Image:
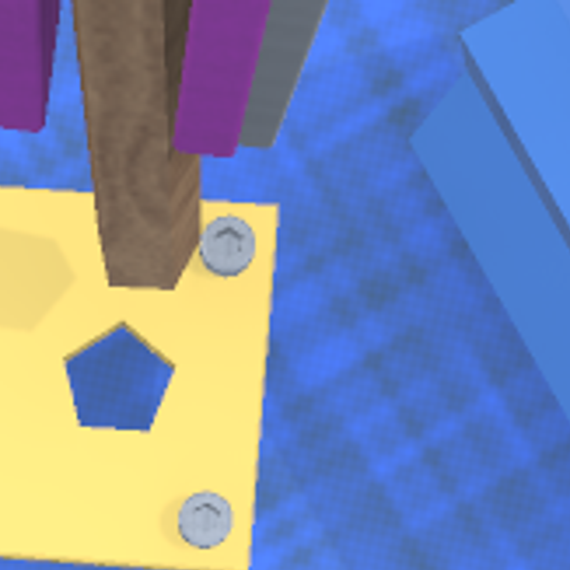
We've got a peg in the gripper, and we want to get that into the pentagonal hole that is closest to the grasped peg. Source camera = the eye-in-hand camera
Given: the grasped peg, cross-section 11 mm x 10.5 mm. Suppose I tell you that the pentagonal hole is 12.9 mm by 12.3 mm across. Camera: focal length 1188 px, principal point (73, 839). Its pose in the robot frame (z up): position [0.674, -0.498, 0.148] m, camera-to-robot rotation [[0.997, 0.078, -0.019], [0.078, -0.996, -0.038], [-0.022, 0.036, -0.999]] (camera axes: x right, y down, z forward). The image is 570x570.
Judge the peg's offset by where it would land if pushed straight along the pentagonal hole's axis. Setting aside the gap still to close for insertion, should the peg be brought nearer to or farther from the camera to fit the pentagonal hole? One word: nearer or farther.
nearer

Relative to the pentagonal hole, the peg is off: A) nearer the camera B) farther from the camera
B

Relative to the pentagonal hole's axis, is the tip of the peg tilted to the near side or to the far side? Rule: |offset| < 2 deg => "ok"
near side

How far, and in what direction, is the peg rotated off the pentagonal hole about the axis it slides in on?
3 degrees clockwise

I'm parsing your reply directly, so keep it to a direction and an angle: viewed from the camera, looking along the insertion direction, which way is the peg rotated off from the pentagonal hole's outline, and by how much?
clockwise 3°

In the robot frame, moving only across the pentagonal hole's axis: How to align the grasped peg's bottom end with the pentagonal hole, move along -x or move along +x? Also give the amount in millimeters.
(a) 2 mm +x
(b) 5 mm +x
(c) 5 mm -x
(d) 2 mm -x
d

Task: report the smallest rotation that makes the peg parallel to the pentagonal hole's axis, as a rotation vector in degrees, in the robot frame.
[16, 6, 0]

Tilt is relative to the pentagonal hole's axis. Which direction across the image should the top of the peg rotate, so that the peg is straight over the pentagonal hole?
Right

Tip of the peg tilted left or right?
Right

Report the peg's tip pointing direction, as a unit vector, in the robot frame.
[0.11, -0.28, -0.95]

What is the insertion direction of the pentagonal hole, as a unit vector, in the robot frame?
[0.00, 0.00, -1.00]

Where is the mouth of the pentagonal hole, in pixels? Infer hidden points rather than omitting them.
(118, 380)

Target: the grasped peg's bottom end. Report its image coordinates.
(147, 250)

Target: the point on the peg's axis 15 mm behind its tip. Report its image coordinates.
(139, 133)

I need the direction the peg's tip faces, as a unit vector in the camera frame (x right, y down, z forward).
[0.11, 0.25, 0.96]

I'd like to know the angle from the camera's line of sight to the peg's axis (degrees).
41

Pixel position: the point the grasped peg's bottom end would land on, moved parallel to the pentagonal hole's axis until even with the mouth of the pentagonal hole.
(143, 289)

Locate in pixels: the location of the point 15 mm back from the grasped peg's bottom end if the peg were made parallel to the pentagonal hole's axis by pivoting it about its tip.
(153, 176)

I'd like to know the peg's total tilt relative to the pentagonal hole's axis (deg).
17

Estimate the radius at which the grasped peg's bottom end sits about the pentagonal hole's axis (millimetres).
11
